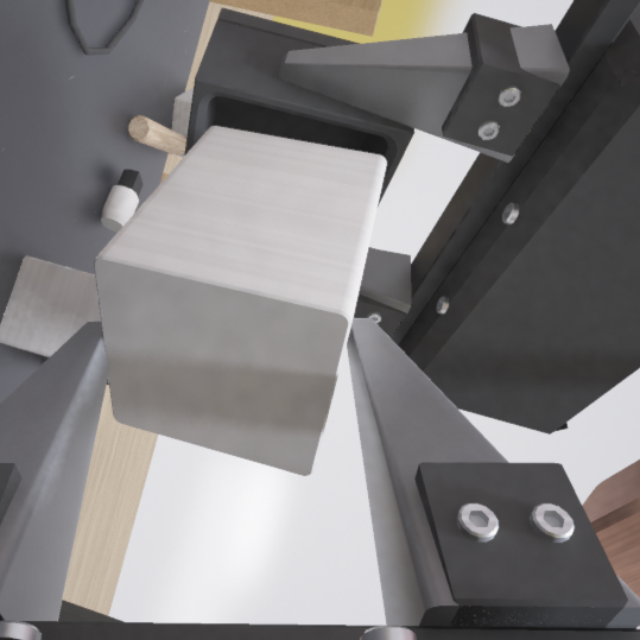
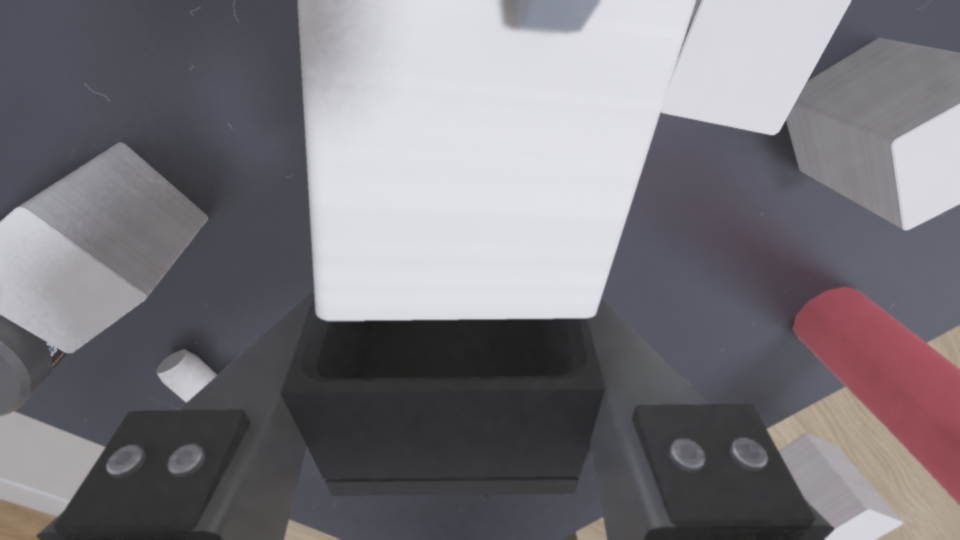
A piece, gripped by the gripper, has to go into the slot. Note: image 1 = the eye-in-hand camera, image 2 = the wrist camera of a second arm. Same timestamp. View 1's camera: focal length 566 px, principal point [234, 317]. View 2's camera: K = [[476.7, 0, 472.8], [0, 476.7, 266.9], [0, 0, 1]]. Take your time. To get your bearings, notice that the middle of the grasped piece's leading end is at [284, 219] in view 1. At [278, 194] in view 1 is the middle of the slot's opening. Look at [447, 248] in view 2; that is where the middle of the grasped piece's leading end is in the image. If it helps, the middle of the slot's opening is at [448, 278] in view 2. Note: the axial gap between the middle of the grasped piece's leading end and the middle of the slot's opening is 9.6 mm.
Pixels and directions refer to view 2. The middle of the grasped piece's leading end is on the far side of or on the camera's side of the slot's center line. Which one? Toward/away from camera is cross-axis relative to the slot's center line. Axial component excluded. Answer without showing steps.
camera's side
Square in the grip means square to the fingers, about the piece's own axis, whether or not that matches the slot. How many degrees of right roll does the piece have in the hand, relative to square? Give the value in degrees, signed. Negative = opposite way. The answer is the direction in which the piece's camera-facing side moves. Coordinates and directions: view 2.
-6
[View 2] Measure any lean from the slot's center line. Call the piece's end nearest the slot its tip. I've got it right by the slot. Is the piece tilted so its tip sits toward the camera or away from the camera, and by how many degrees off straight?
Tip toward the camera, 10°
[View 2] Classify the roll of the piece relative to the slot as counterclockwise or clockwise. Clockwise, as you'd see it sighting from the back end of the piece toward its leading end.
counterclockwise
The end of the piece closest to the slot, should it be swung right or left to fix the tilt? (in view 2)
It should be swung right.
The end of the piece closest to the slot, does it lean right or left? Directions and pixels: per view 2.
It leans left.
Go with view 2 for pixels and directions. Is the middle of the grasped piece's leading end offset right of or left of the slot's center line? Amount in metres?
right, 0.0002 m
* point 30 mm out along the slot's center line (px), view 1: [266, 276]
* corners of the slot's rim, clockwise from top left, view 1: [208, 97], [392, 143], [332, 271], [186, 236]
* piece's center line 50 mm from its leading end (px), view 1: [224, 350]
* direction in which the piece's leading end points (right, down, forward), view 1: [0.29, -0.61, 0.74]
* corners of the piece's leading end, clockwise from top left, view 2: [334, 196], [526, 205], [599, 319], [314, 322]
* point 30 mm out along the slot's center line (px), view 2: [438, 138]
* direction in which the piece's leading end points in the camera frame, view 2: [-0.12, 0.85, 0.51]
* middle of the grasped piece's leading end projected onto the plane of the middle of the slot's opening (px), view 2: [449, 287]
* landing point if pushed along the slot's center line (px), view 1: [288, 195]
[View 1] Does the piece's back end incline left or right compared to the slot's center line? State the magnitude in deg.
left, 9°
